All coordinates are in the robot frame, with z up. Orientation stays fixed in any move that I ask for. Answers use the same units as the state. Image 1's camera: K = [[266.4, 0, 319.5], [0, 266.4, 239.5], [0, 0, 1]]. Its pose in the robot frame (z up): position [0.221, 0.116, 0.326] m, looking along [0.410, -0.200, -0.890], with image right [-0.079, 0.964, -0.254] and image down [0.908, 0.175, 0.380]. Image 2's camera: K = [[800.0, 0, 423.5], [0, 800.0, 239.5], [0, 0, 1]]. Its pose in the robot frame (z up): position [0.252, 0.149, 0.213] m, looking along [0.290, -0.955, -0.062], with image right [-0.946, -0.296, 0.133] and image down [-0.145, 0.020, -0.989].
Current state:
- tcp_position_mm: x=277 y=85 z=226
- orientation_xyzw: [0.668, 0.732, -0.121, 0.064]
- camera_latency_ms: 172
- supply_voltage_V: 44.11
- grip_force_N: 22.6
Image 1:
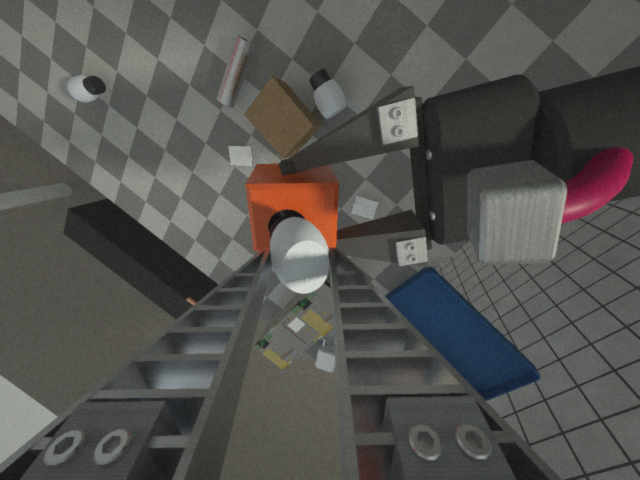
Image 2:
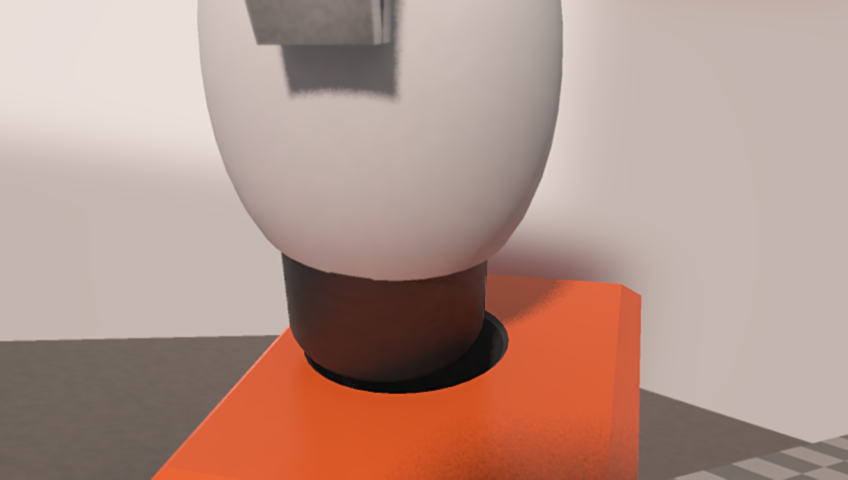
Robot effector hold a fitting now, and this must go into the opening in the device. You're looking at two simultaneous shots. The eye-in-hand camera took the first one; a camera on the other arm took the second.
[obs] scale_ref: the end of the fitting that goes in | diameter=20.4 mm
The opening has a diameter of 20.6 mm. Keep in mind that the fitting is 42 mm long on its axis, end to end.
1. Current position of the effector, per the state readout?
x=277 y=85 z=226
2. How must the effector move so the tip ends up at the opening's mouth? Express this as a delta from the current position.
x=-2 y=-1 z=-2
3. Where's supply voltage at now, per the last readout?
44.11 V
